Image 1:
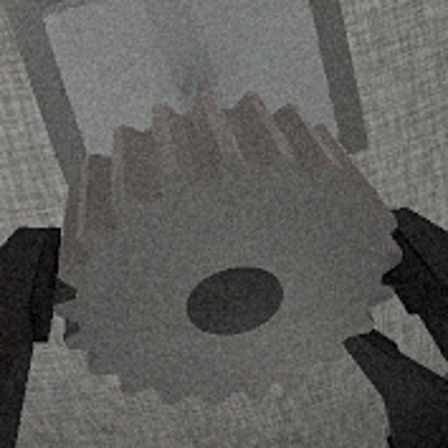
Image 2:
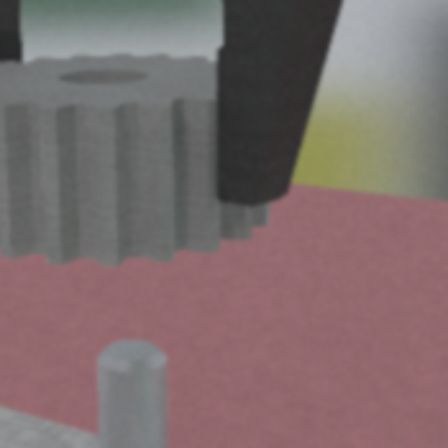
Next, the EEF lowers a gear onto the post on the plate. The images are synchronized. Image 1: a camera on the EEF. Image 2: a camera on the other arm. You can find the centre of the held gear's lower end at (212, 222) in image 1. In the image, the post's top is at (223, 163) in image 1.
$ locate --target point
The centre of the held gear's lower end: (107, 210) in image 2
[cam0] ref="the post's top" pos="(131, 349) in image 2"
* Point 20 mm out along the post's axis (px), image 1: (241, 216)
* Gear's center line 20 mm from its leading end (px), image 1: (234, 300)
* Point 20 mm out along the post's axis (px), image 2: (130, 223)
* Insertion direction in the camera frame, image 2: [0.02, 0.98, 0.20]
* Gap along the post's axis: 21.2 mm
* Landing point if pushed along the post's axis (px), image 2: (109, 340)
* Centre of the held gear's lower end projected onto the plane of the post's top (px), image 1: (198, 165)
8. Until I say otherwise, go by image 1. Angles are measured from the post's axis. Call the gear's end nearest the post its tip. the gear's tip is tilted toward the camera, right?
yes
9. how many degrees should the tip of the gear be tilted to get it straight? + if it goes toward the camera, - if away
-2.0°
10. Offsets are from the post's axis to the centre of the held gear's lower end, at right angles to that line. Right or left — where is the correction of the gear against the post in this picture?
Right
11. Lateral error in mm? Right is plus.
-4.7 mm
